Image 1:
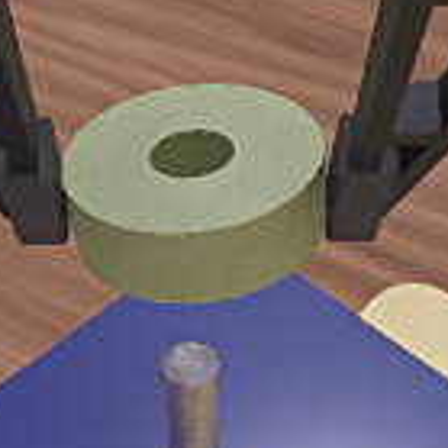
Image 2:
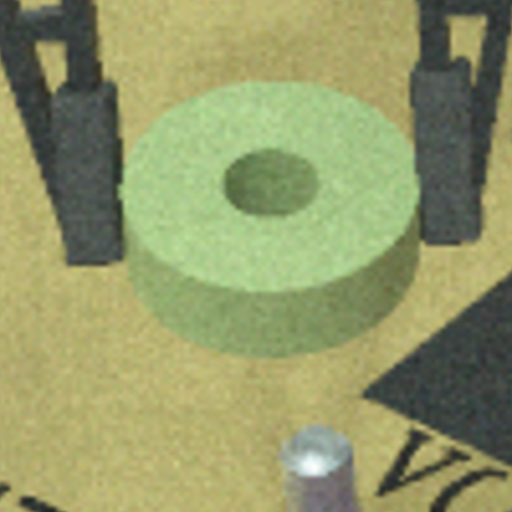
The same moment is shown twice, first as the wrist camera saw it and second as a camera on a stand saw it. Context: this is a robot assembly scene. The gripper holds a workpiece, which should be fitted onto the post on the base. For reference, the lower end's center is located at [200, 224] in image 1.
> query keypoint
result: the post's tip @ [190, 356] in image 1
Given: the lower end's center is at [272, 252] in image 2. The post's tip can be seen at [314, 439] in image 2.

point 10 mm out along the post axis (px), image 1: [189, 310]
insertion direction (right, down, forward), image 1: [0.00, 0.59, 0.81]
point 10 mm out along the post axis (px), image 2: [304, 370]
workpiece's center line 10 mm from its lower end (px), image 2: [270, 187]
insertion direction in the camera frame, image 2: [0.08, 0.81, 0.58]
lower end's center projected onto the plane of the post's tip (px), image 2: [299, 439]
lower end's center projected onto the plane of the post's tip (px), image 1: [201, 357]
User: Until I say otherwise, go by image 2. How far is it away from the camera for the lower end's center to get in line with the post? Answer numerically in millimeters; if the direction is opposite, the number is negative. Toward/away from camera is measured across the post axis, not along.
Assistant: -0.3
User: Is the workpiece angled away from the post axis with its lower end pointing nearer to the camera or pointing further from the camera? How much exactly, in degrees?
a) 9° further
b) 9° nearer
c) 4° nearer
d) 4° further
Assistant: a
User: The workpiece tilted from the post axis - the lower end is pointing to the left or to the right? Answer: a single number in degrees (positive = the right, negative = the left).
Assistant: -4
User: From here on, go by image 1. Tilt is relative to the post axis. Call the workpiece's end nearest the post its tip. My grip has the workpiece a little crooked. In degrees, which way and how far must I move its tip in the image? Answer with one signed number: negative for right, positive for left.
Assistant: 5°
